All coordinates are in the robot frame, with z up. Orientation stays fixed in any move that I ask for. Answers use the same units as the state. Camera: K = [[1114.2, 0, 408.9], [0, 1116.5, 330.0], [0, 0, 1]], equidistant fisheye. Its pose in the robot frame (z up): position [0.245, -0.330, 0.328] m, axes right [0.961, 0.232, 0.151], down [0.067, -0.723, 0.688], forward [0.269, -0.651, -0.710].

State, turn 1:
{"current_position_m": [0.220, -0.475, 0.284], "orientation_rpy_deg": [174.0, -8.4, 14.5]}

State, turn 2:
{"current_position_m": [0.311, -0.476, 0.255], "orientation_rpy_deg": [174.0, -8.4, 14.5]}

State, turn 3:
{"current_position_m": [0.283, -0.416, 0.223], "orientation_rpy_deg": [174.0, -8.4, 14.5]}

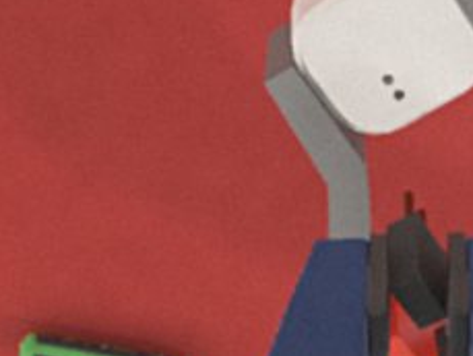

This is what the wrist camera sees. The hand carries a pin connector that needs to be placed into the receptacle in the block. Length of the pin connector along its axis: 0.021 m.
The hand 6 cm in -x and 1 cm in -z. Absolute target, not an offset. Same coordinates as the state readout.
[0.223, -0.416, 0.213]

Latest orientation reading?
[174.0, -8.4, 14.5]
